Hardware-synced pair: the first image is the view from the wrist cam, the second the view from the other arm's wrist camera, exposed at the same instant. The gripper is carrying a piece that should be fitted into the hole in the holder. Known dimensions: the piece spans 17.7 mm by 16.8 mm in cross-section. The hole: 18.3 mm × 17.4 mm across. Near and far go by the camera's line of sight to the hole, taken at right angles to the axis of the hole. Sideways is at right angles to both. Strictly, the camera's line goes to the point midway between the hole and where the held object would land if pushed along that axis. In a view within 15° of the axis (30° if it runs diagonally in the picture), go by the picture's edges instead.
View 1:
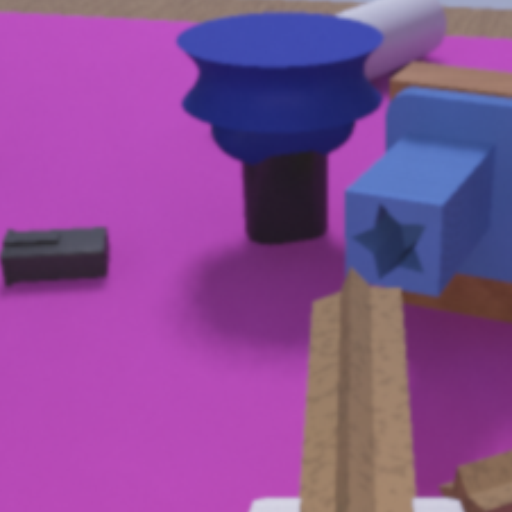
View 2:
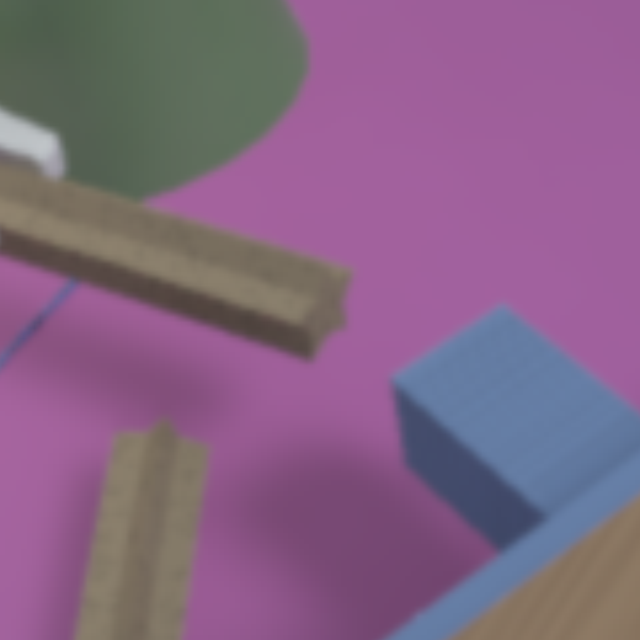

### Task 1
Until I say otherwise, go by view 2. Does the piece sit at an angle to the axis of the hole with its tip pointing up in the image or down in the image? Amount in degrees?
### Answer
19.7° up
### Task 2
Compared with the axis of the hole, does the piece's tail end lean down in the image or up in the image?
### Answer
Down
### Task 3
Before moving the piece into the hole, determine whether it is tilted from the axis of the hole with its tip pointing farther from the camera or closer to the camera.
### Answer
Farther
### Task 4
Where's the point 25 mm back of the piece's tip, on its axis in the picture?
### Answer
(207, 270)
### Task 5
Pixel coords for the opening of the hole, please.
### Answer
(452, 385)
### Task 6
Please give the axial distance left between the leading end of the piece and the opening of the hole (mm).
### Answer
28.4
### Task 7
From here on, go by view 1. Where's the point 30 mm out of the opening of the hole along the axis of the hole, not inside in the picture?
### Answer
(339, 302)
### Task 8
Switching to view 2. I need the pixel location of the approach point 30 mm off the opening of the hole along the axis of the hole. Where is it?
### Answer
(338, 289)
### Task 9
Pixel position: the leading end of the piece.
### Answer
(328, 310)
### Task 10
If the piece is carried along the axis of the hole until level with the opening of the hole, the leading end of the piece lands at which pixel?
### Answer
(435, 403)
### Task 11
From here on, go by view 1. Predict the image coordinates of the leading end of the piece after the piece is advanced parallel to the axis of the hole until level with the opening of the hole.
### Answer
(407, 252)
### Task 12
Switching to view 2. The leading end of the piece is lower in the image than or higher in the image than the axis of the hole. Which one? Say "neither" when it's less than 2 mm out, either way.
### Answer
Lower
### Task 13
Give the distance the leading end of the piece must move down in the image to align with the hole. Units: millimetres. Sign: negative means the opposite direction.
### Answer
-3.8
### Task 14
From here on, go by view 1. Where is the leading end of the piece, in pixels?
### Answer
(359, 307)
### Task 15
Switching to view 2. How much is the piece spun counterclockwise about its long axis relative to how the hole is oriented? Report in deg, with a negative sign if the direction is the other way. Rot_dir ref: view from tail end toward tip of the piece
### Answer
-7.7
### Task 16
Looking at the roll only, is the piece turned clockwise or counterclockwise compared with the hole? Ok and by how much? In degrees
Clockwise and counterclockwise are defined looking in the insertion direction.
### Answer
7.7° clockwise
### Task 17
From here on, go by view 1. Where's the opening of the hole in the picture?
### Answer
(391, 244)
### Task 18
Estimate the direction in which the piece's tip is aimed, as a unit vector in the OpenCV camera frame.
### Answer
[0.00, -0.57, 0.82]
